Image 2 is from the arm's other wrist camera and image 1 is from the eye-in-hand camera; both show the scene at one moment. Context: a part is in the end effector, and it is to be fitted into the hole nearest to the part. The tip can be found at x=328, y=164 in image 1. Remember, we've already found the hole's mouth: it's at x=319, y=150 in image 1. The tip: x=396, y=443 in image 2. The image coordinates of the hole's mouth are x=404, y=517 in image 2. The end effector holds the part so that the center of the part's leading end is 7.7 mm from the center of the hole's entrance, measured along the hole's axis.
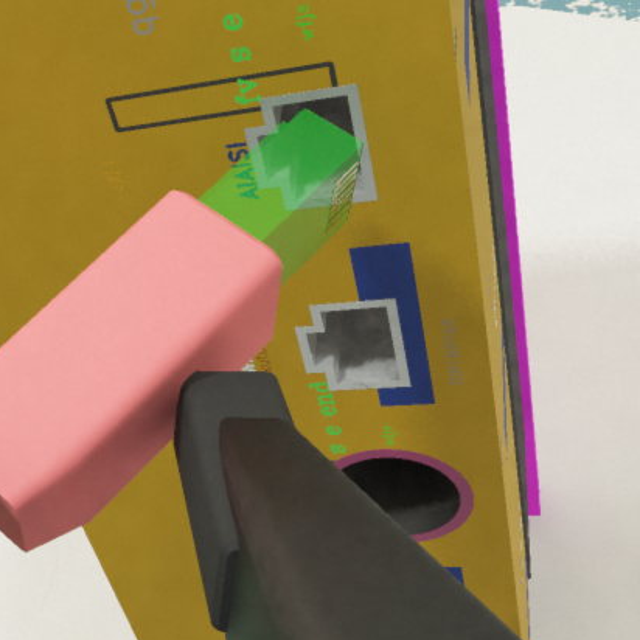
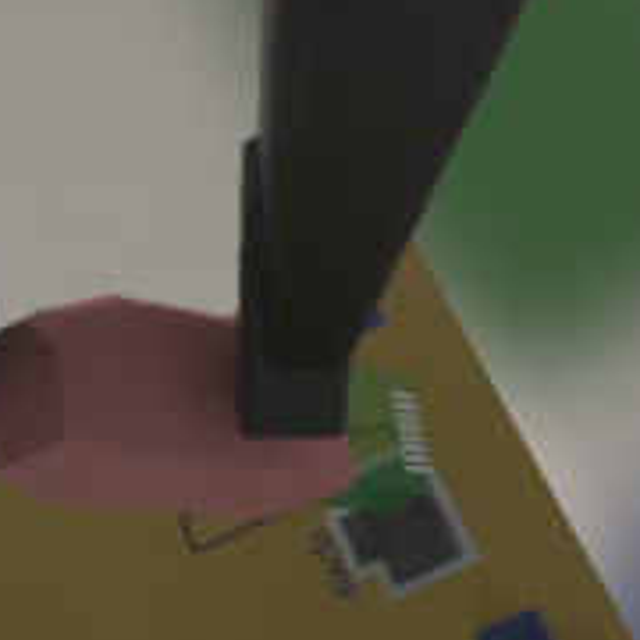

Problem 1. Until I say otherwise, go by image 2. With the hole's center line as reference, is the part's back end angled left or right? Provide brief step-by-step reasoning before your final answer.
Tip at x=396, y=443
30 mm back along its center line: x=172, y=412
If it were straight, that would be at x=345, y=286
The difference has a component of 205.7 px left
At about 12.35 px/mm, that's 205.7 / 12.35 = 16.7 mm
Its back end leans asin(16.7 / 30) = 34° that way, so its tip points right
Answer: Left

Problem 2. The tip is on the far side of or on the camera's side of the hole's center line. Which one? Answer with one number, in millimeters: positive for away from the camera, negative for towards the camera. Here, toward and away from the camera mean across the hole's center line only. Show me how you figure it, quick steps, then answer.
Image 2: tip at x=396, y=443, hole at x=404, y=517
Image 1: tip at x=328, y=164, hole at x=319, y=150
Let g be the gap along the axis, d the offset away from image 2's camera, and s the offset to the right in image 2
s ≈ 1.5 mm
In image 2 it looks 6.8 mm out along the axis: 0.4 g + 0.92 d - 0.01 s = 6.8
In image 1 it looks 1.3 mm out along the axis: 0.6 g - 0.79 d - 0.1 s = 1.3
Solving: g = 7.7 mm, d = 4.0 mm
Answer: +4.0

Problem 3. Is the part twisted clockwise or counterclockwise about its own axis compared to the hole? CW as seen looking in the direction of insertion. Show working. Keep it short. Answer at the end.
Across its tip, its midline runs from x=386, y=385 to x=406, y=503
Matched to the hole, that would run from x=370, y=394 to x=422, y=495
So it's rolled about 20° clockwise
Answer: Clockwise

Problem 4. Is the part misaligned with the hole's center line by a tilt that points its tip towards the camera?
No
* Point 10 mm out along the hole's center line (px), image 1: x=311, y=213
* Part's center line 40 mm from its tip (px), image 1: x=37, y=444
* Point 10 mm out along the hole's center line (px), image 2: x=390, y=475
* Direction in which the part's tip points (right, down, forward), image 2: [0.69, 0.12, 0.72]
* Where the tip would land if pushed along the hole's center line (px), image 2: x=407, y=476
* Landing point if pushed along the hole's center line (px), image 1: x=333, y=116

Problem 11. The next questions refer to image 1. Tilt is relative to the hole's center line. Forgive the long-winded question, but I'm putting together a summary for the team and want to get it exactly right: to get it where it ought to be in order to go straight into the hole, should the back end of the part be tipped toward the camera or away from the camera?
Toward

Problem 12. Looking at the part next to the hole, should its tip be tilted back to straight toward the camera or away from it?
Its tip should be tilted back away from the camera.
